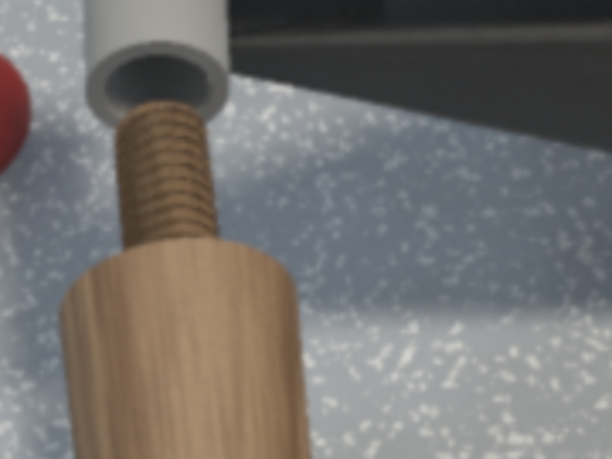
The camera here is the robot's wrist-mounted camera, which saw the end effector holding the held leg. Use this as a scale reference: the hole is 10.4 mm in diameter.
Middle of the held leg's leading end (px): (159, 134)
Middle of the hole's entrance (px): (157, 92)
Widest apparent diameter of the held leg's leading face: 94 px
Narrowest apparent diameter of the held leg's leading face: 66 px
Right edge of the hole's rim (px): (208, 90)
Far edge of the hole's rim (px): (158, 125)
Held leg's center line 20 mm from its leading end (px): (177, 305)
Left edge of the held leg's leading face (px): (112, 138)
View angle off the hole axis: 53 degrees
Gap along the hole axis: 3 mm
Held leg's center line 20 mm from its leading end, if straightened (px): (166, 315)
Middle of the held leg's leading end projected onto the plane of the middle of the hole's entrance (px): (158, 104)

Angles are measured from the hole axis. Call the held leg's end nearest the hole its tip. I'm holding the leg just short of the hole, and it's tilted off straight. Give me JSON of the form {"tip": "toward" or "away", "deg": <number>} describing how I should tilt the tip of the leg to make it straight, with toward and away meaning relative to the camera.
{"tip": "toward", "deg": 5}

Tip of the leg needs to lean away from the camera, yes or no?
No

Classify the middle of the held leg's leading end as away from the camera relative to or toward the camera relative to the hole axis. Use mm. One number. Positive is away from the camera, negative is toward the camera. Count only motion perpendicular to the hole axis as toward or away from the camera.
2

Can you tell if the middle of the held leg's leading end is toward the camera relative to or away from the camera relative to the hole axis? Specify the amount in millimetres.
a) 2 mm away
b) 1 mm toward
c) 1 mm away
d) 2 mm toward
a
